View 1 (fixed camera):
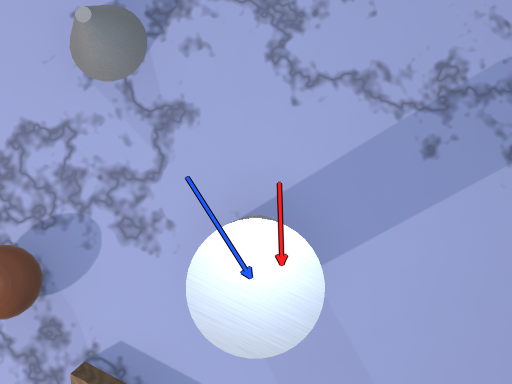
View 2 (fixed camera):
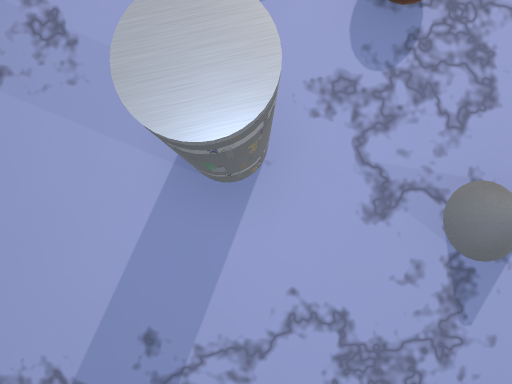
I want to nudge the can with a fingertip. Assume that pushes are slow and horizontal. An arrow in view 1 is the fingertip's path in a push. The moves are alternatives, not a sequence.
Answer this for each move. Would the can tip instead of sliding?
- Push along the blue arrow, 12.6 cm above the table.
Yes.
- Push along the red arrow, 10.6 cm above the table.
Yes.
